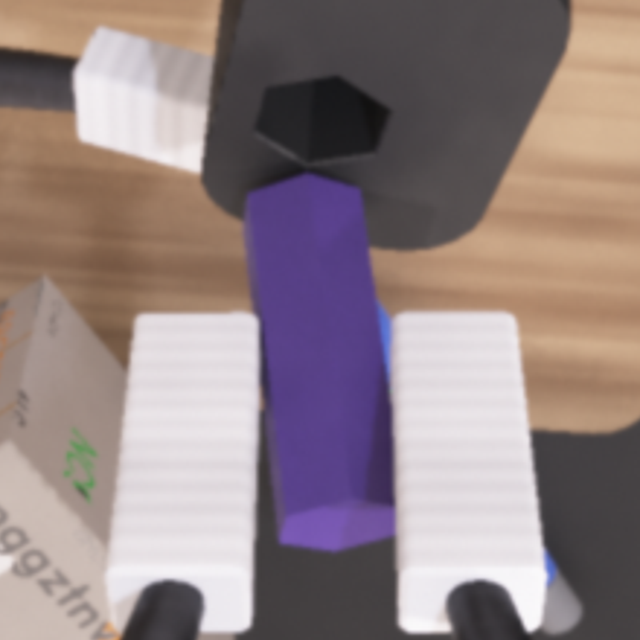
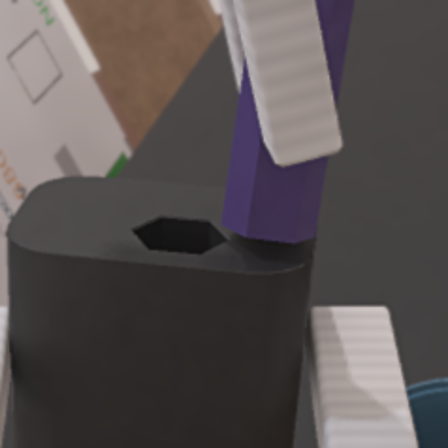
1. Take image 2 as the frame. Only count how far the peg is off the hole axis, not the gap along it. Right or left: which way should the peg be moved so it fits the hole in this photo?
left
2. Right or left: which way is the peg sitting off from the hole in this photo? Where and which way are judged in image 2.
right
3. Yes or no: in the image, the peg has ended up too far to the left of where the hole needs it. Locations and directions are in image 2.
No
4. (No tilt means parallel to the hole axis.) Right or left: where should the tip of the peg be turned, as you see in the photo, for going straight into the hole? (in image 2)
right
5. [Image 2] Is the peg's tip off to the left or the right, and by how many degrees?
The left, 4°
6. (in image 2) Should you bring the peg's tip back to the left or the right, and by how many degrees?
The right, 4°
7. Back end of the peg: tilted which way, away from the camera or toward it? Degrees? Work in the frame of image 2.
Away from the camera, 11°
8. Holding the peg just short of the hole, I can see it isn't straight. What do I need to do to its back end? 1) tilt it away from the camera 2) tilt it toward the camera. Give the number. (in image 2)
2
